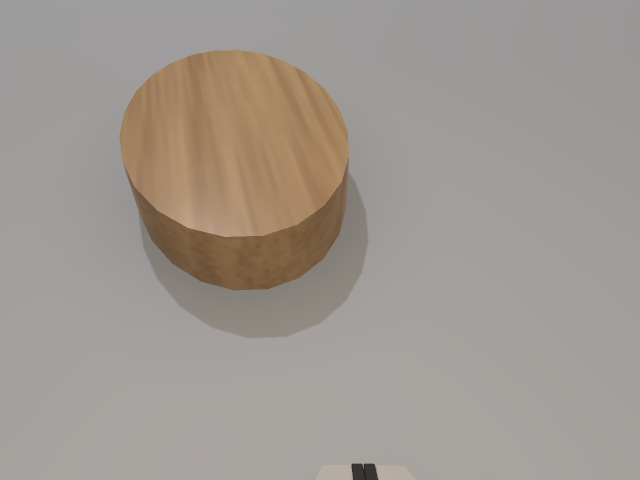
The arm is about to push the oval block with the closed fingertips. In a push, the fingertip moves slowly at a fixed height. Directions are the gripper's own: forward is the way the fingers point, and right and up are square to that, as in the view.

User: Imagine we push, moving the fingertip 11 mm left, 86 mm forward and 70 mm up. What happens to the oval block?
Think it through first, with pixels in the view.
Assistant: The push goes from (362, 475) to (317, 169).
In the view, it goes mostly up.
The center of mass is at (236, 148). Projected to the push's height, it's at (235, 140).
The push's line passes right of the center of mass.
Pushing up, right of the center of mass, turns it counterclockwise.
Answer: It slides, and turns counterclockwise by about 10° (seen from above).
